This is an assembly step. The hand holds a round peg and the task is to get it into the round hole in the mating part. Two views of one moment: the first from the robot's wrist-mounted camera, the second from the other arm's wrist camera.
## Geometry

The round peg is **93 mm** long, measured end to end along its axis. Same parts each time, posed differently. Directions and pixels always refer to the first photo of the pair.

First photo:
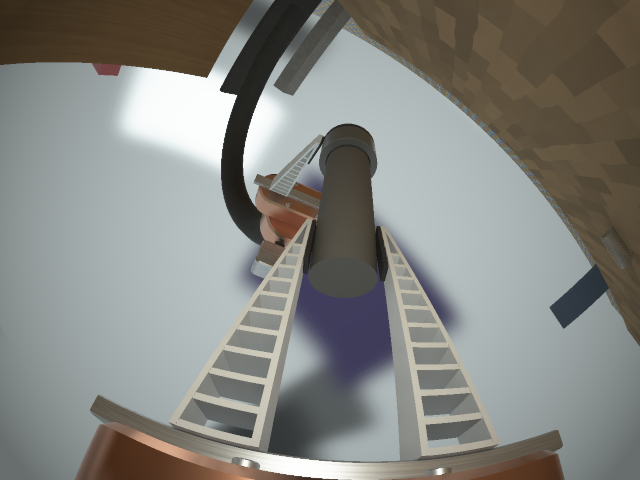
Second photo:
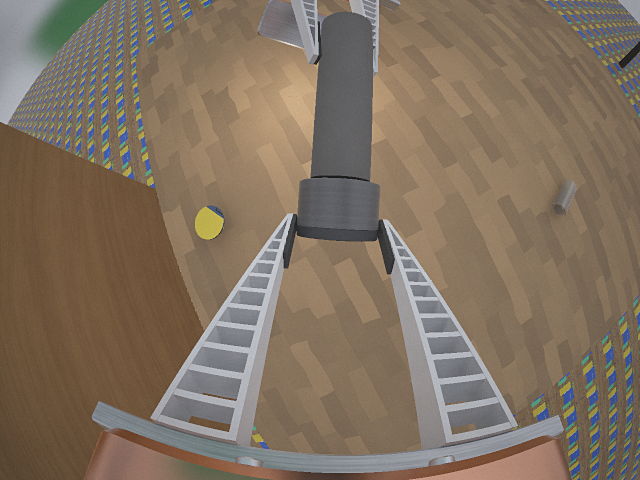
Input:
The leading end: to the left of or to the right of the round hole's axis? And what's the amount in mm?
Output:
0 mm
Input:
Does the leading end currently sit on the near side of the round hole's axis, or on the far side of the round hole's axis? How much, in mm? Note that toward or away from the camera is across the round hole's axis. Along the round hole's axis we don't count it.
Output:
0 mm
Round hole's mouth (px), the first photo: (348, 164)
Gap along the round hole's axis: 2 mm

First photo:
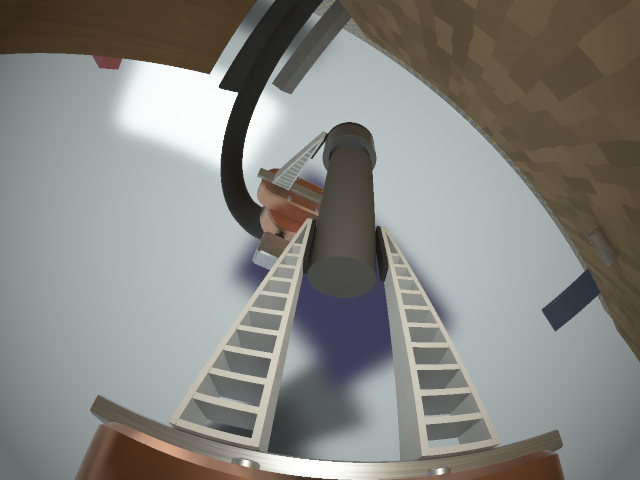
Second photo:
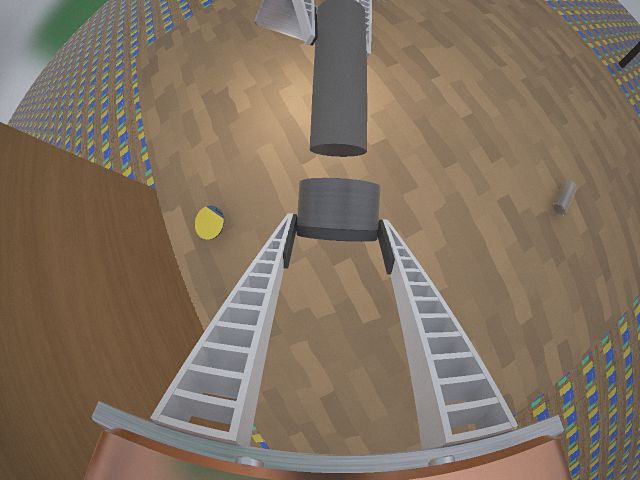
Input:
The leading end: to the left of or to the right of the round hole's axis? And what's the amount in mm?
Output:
Right, 1 mm
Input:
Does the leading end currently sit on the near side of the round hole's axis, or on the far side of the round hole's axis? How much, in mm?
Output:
Near side, 5 mm
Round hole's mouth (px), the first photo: (349, 159)
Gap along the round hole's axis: 18 mm

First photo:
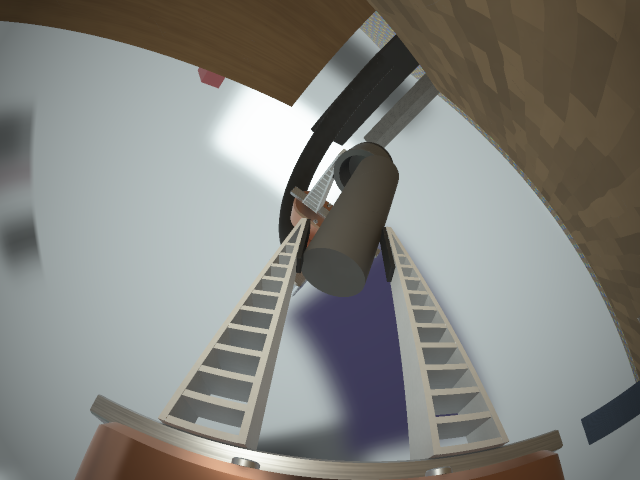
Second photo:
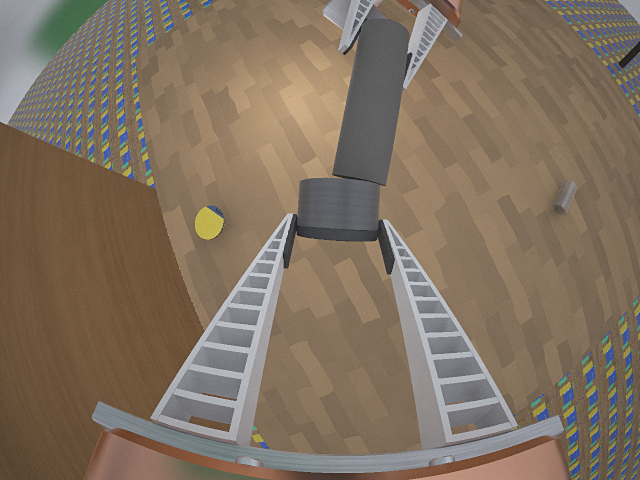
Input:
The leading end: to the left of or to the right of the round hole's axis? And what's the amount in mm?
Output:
Right, 14 mm
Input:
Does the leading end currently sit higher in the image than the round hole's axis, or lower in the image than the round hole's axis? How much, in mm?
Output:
Higher, 5 mm
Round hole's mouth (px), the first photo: (359, 175)
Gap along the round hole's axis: 4 mm

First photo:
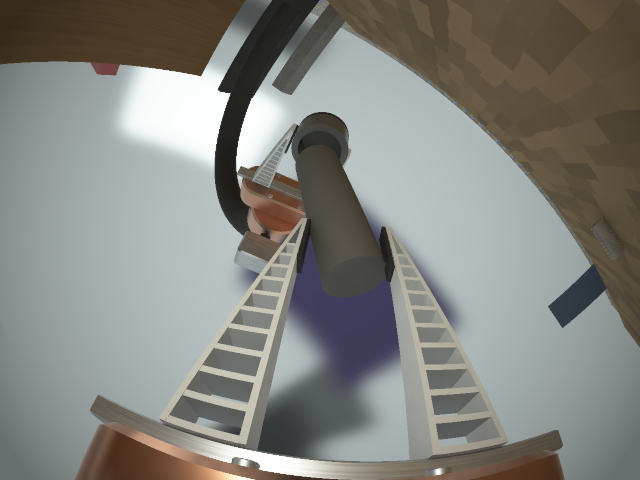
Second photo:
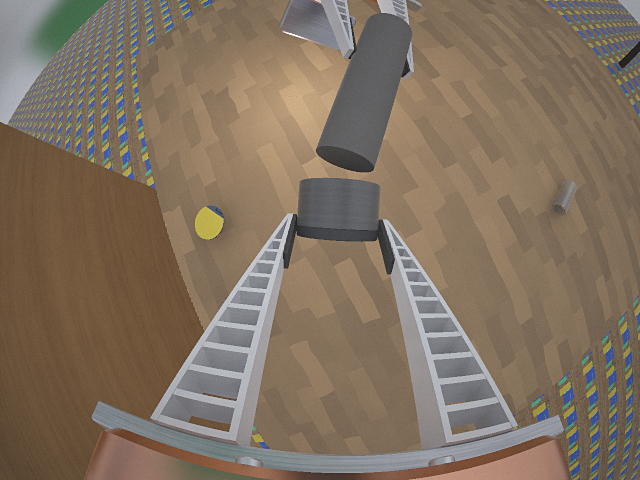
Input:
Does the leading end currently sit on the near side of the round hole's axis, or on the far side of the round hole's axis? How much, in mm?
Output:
Far side, 4 mm
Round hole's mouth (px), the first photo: (319, 150)
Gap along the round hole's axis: 11 mm

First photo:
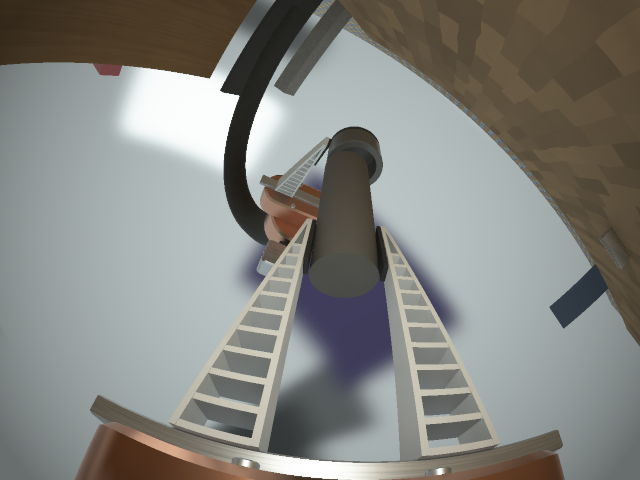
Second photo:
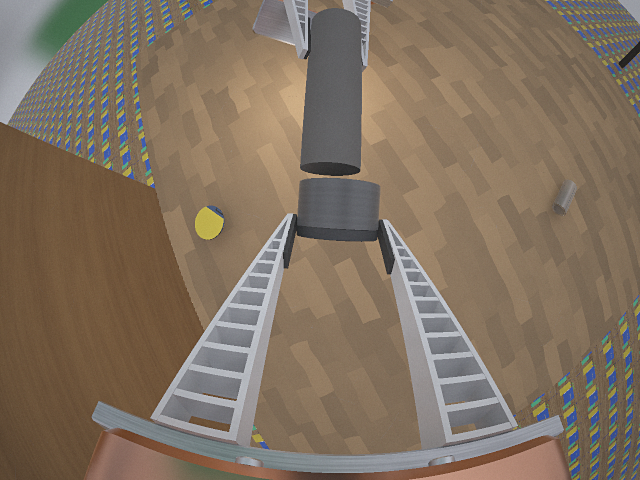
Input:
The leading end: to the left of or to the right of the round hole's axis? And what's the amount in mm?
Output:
Left, 6 mm
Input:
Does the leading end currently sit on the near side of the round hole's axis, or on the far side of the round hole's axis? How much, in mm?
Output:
0 mm
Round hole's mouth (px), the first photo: (354, 166)
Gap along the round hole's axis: 6 mm
